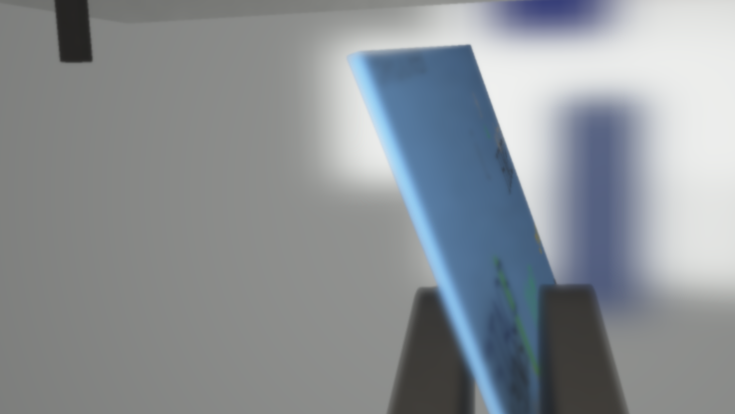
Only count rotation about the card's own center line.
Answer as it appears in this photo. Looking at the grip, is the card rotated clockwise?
no
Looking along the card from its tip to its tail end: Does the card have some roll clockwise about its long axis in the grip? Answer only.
yes
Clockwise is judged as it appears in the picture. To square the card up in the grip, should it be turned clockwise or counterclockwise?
clockwise
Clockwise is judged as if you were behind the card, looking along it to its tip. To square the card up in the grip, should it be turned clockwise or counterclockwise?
clockwise
